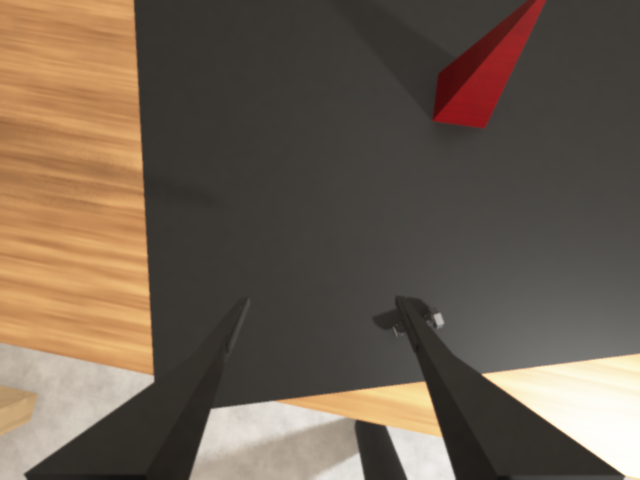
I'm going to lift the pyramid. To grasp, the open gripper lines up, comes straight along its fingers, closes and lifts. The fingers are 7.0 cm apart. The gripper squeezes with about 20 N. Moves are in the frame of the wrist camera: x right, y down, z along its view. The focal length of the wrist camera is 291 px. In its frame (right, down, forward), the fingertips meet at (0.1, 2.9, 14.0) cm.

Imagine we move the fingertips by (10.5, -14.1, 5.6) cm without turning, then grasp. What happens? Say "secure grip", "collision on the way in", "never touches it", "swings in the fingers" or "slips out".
secure grip

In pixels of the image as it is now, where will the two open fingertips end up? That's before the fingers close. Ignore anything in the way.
(424, 74) and (529, 72)

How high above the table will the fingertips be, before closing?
2.8 cm

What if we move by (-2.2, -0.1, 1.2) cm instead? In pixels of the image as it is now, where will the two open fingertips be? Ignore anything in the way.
(214, 293) and (347, 292)

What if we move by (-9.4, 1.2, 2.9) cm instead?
(101, 310) and (220, 309)

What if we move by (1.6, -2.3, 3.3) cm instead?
(289, 250) and (407, 249)

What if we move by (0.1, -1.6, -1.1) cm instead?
(246, 269) and (404, 268)

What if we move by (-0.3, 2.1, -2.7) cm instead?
(224, 367) and (404, 367)

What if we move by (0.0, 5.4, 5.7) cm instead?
(269, 362) and (373, 362)

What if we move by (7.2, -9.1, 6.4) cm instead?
(373, 152) and (473, 150)

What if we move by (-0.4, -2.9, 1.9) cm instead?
(251, 241) and (379, 239)
